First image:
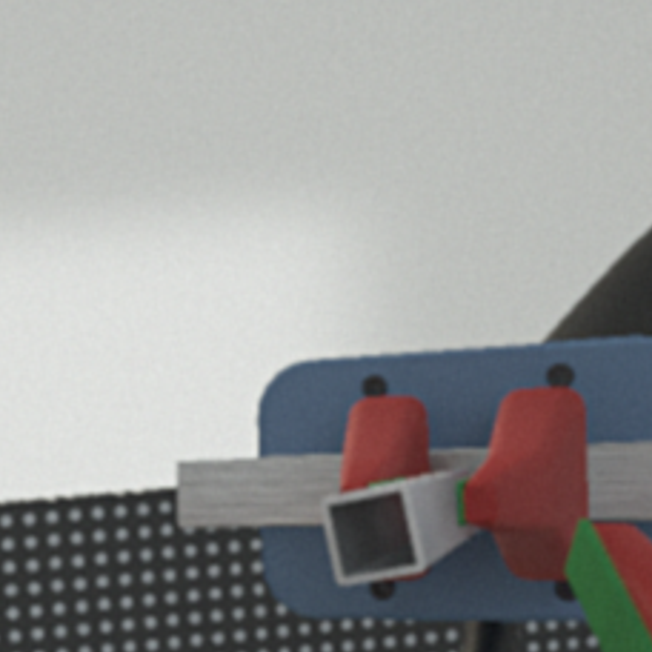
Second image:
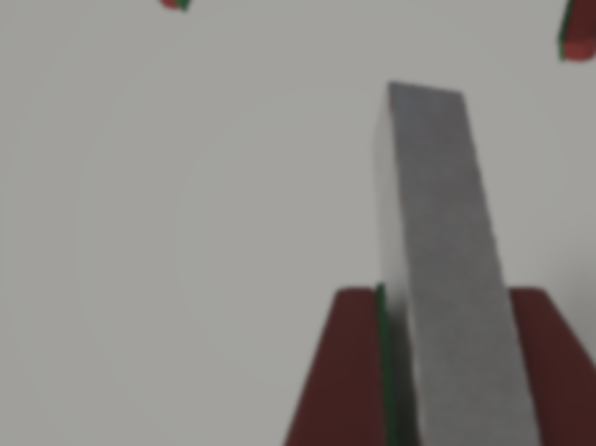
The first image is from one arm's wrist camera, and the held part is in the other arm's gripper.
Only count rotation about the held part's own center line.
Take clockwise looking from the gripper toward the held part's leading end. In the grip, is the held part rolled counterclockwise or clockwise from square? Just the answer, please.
clockwise
